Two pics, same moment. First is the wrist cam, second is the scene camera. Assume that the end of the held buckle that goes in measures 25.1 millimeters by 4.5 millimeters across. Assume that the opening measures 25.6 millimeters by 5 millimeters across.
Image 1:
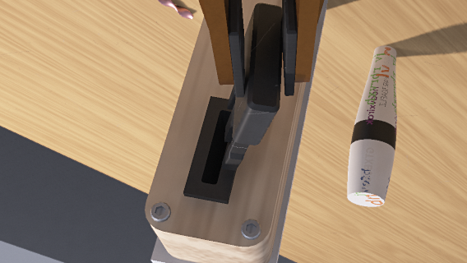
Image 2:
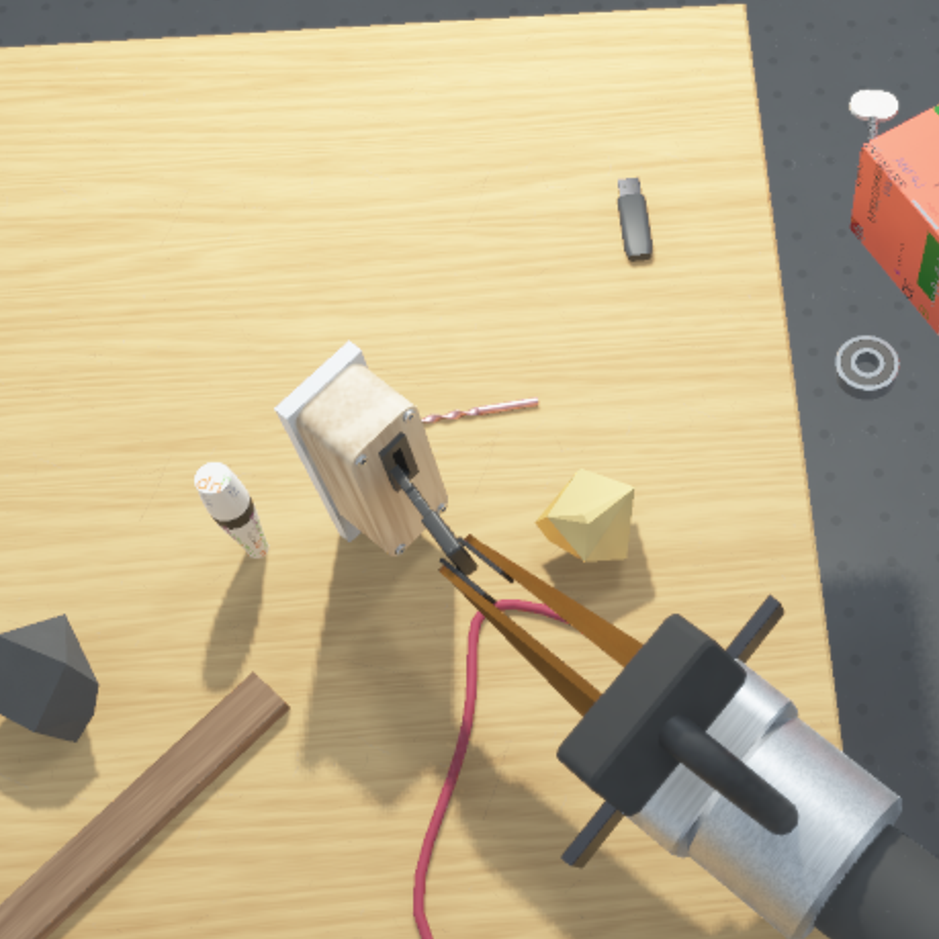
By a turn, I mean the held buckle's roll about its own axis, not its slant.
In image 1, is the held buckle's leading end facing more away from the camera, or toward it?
away
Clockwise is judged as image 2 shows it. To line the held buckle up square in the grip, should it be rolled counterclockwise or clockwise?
counterclockwise
